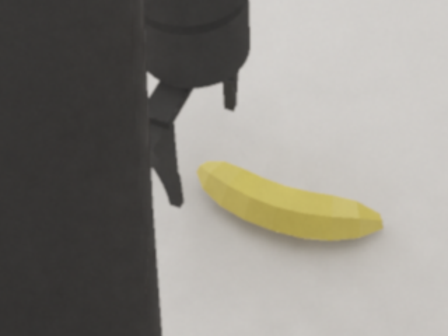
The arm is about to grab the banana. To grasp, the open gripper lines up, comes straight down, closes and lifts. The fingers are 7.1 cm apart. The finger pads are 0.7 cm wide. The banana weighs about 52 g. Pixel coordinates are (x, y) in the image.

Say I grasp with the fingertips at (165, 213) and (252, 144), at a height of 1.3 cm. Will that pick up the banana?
No.
